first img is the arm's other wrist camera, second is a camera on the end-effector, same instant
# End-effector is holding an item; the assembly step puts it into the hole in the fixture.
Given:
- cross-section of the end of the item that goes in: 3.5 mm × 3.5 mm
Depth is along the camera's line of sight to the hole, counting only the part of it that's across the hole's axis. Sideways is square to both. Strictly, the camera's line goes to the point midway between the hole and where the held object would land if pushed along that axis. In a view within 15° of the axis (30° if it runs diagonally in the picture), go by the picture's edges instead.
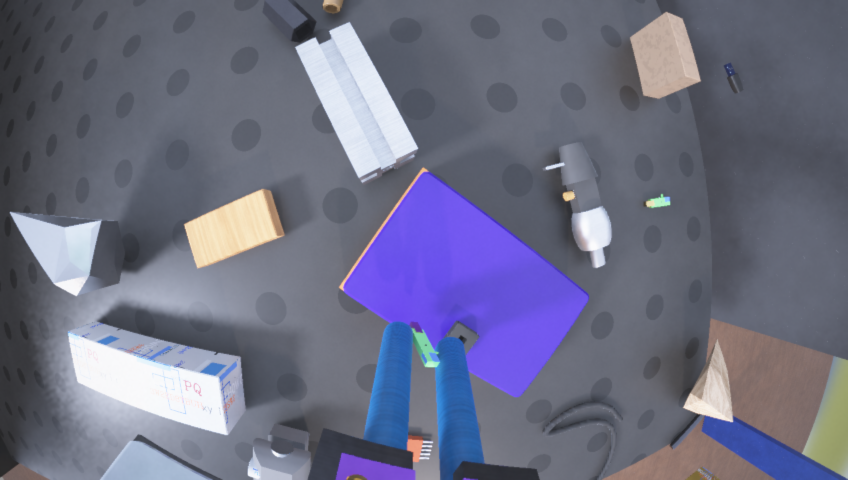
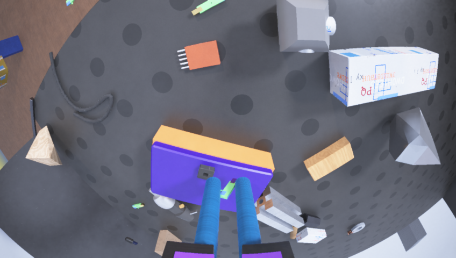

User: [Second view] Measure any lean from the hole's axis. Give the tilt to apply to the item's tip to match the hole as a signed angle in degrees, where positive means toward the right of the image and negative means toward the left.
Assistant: -21°

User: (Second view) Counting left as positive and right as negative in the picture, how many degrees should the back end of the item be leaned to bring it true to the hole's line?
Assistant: -21°

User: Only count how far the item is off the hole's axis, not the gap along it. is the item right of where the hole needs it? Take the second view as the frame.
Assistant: yes

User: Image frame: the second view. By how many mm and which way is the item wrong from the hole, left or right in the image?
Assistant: 24.8 mm right

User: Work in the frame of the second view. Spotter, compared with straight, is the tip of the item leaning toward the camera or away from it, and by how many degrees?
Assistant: Away from the camera, 15°

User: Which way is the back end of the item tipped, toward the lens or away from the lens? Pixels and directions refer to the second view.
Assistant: Toward the lens

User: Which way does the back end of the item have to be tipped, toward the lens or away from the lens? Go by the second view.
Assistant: Away from the lens
